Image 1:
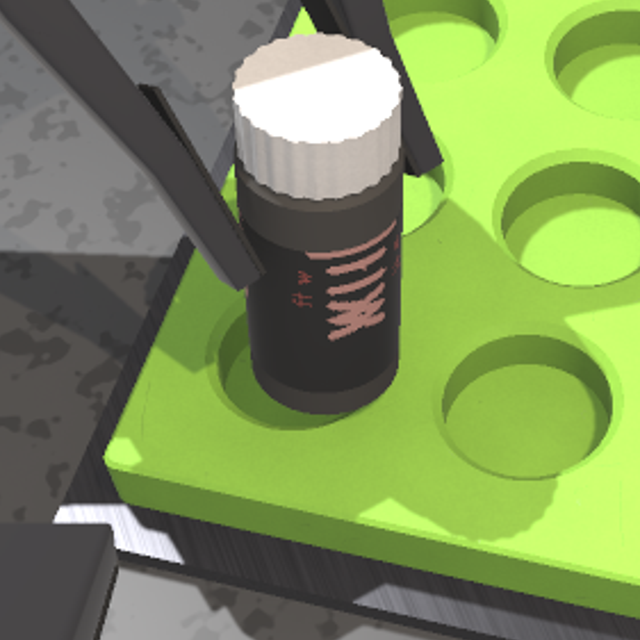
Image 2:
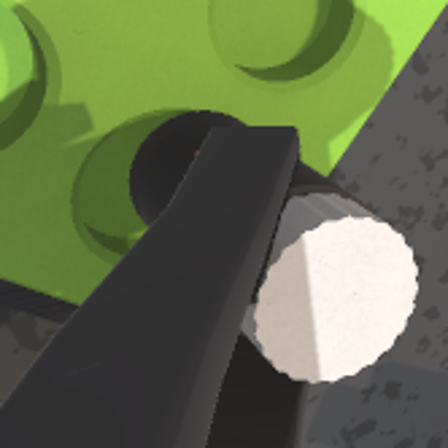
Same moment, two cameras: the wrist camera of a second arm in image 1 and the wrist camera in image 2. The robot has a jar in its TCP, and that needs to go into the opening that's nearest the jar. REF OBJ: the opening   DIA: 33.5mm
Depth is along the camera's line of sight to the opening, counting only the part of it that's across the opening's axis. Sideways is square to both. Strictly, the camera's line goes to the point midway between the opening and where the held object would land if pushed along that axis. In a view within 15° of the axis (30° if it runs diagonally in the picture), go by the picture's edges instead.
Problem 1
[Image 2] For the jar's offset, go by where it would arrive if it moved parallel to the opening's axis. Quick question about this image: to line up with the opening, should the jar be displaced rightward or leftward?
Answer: It should be displaced leftward.
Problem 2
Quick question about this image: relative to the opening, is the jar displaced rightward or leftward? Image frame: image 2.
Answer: It's displaced rightward.
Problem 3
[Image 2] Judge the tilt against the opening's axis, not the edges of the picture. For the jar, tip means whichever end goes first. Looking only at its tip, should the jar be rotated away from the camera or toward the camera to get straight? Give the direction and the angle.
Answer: Toward the camera, 8°
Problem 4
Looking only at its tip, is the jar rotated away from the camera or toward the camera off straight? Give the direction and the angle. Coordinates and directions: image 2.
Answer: Away from the camera, 8°
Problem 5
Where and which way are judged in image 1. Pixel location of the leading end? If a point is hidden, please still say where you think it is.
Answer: (325, 364)
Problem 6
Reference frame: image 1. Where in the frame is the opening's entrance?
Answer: (298, 351)
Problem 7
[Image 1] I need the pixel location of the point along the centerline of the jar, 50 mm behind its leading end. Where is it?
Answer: (319, 173)
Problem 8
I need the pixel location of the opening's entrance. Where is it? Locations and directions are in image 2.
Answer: (164, 191)
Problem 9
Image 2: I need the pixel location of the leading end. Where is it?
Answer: (197, 173)
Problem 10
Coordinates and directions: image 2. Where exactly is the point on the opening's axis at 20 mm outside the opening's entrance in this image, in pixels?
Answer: (202, 231)
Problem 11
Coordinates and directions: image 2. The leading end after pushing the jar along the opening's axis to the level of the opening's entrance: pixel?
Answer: (194, 170)
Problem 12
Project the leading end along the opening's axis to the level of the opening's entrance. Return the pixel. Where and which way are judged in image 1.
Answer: (326, 369)
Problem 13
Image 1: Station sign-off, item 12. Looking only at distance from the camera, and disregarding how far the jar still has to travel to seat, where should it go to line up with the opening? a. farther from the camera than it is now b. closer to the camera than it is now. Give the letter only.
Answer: a
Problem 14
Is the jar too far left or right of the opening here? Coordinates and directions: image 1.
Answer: right
